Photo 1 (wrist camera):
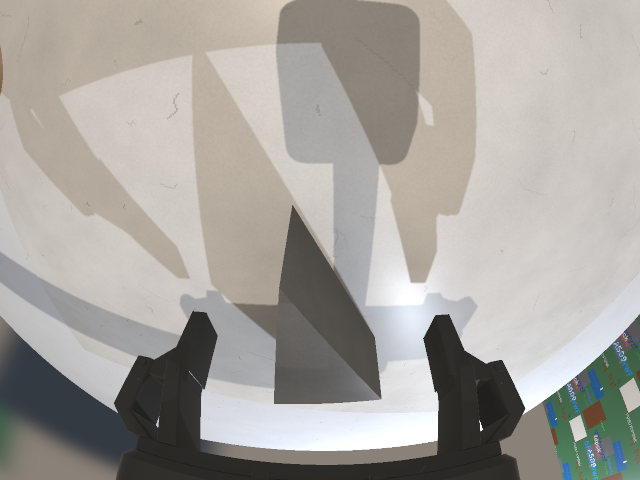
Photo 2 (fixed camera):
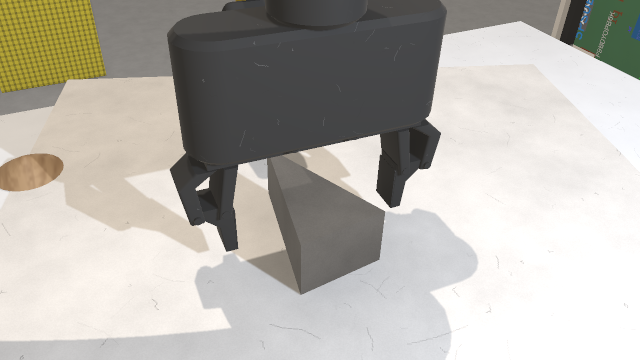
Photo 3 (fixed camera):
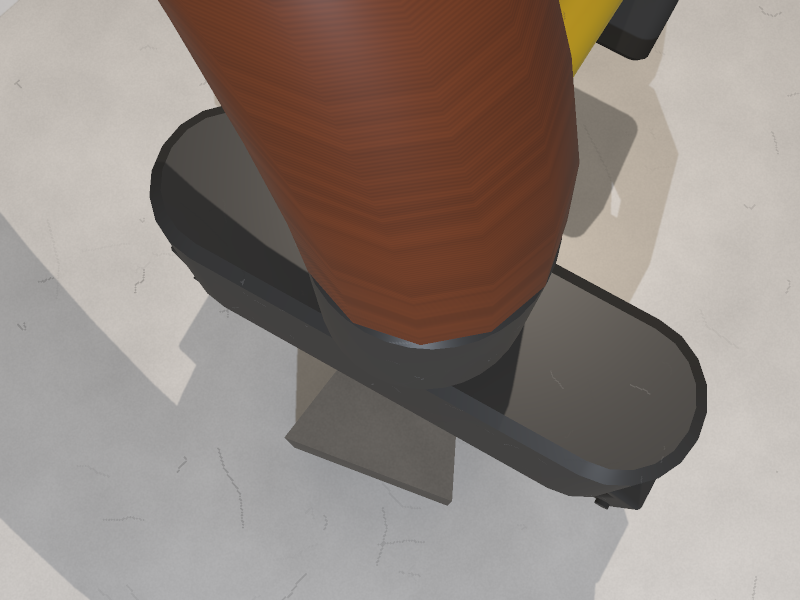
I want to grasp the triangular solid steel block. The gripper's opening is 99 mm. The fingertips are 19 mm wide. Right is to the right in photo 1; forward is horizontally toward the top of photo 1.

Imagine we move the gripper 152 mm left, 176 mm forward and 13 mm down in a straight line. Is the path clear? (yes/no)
no
